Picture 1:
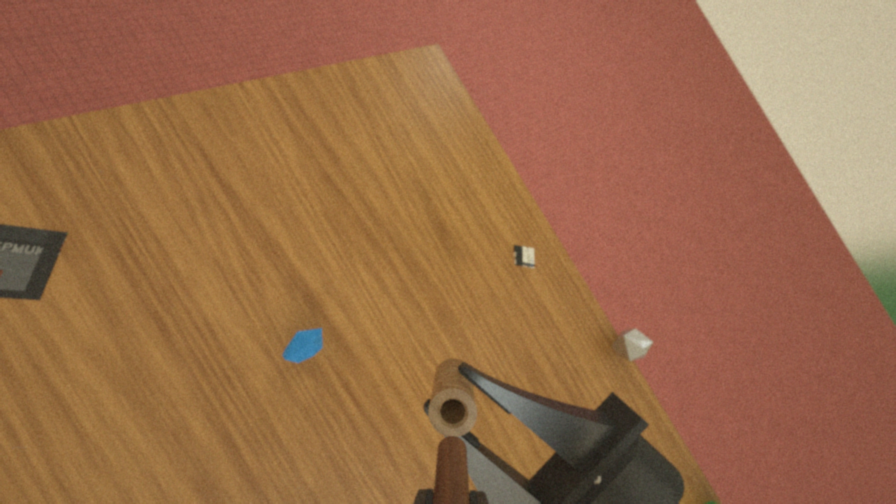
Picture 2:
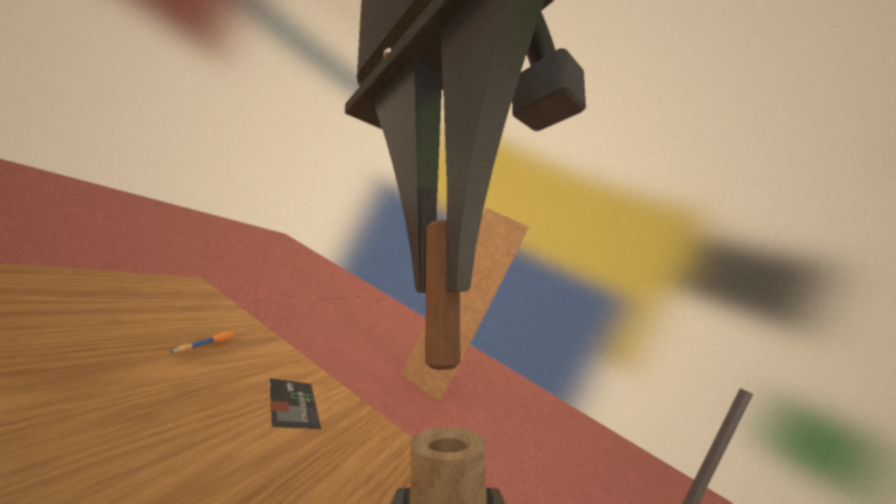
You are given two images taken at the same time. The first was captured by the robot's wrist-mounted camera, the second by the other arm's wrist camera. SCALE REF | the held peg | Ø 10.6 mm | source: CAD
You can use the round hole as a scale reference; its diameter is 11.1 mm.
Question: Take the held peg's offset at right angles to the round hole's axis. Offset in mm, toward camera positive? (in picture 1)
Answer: -2.1 mm
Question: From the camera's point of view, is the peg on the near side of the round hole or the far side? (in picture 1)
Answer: The far side.
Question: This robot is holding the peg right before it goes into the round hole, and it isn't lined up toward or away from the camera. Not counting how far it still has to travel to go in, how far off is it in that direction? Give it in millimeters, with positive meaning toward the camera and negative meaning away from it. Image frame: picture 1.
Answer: -2.1 mm
